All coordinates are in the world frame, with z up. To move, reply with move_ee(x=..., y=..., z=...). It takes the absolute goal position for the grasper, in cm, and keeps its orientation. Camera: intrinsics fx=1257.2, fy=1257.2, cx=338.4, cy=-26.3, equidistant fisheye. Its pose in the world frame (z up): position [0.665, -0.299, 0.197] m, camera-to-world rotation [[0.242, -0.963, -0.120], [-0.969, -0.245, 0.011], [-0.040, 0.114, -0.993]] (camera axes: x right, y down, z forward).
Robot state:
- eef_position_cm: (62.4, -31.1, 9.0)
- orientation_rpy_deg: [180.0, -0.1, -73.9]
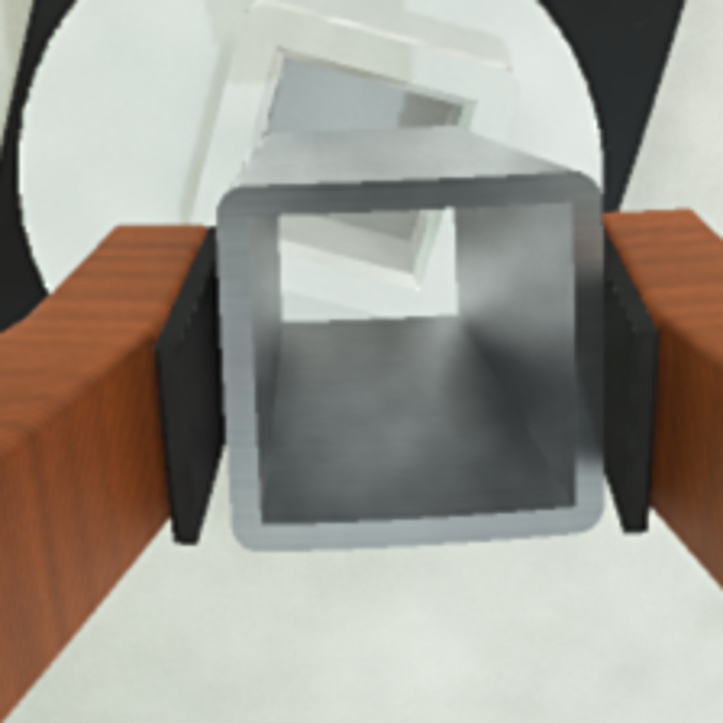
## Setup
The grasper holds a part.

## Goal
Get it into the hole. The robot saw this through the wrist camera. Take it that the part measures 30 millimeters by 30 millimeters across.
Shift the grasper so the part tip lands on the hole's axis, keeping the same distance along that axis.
move_ee(x=62.4, y=-30.7, z=9.0)
